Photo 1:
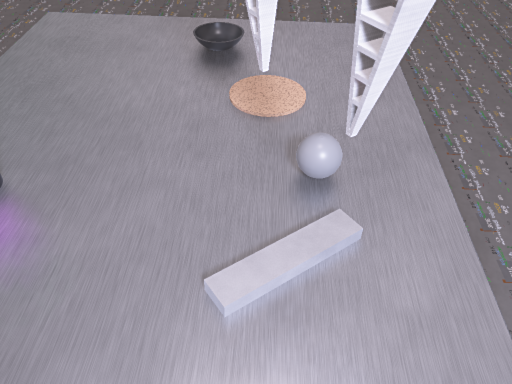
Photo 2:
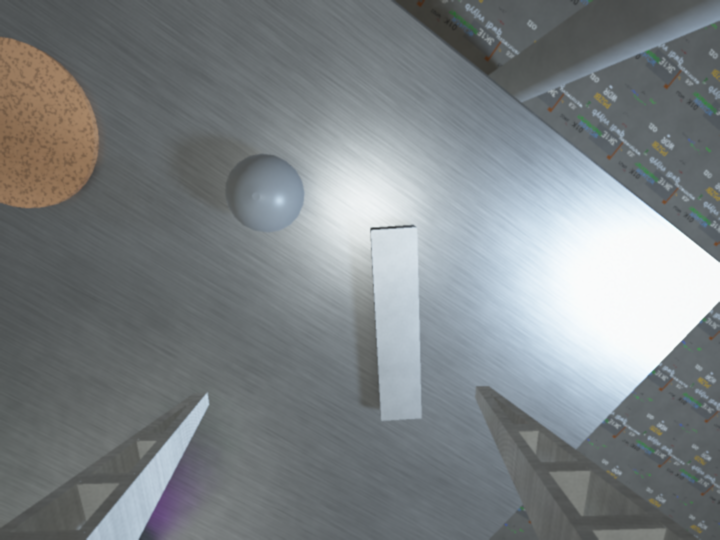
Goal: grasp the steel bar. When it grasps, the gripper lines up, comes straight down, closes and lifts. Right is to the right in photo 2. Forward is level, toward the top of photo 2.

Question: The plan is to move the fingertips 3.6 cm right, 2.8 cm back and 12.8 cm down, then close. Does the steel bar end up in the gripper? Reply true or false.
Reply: true

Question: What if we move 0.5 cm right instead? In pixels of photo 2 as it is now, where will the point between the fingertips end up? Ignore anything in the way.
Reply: (356, 395)

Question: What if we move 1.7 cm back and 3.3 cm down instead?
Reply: (344, 386)
